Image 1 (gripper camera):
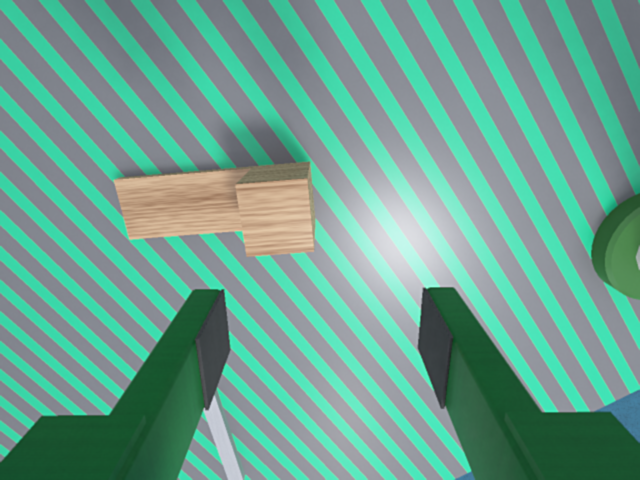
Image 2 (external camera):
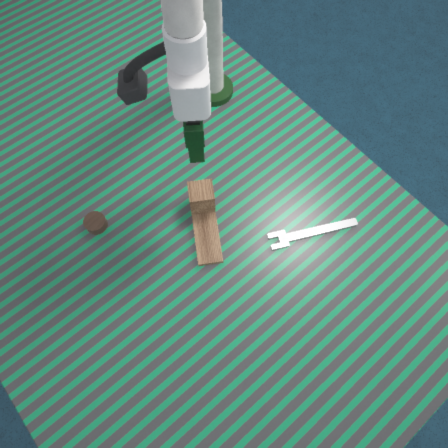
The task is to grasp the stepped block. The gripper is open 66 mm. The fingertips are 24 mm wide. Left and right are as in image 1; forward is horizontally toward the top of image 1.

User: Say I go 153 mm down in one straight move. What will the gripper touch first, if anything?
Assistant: The stepped block
